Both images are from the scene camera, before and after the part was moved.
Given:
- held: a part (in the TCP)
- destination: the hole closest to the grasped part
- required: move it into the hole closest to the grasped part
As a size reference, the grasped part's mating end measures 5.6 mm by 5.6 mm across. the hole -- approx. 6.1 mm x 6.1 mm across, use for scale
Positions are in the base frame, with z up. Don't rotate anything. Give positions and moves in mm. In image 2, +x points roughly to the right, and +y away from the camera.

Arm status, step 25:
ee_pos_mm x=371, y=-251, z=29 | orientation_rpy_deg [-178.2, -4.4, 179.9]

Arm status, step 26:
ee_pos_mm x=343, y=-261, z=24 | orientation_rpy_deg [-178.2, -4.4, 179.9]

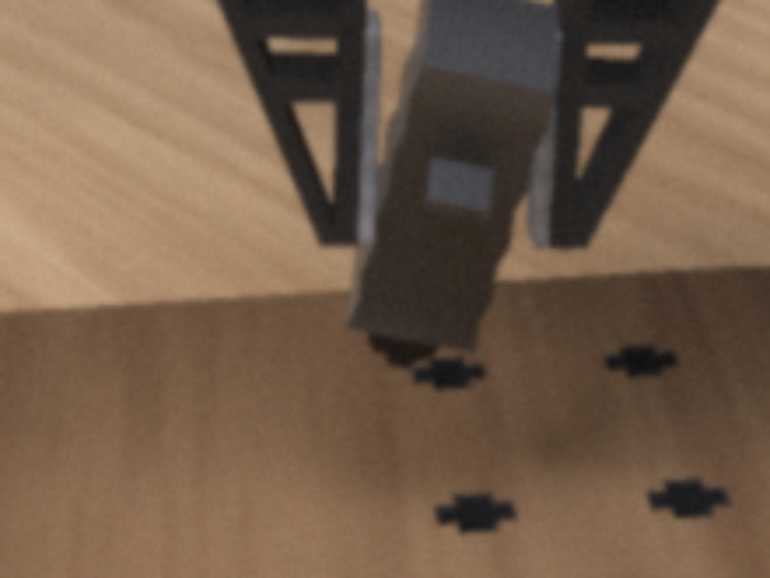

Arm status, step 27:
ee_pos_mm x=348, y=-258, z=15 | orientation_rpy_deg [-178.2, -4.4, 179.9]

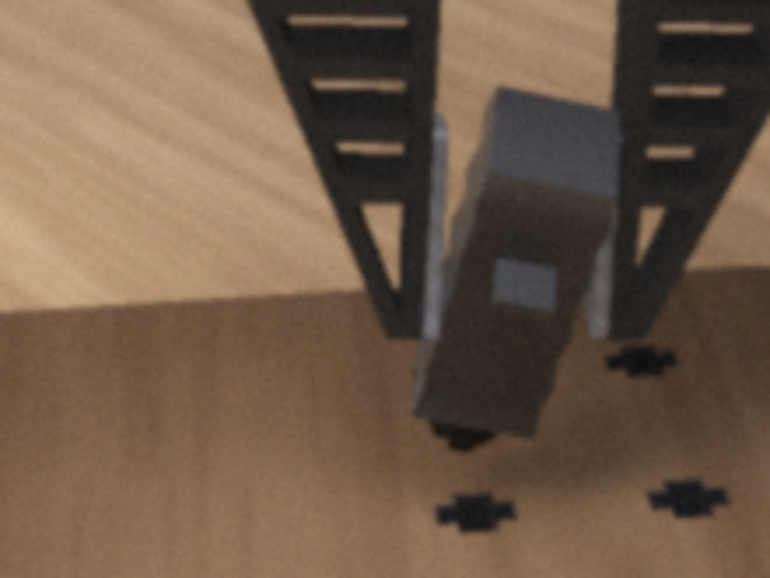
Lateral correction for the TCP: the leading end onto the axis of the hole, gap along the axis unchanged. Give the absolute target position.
x=349, y=-262, z=15

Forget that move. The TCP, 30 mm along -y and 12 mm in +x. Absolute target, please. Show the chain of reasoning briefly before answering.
Now at x=348, y=-258, z=15
Move by x=12, y=-30, z=0
x: 348 + 12 = 360
y: -258 - 30 = -288
z: 15 + 0 = 15
Answer: x=360, y=-288, z=15

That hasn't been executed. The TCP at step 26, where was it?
x=343, y=-261, z=24
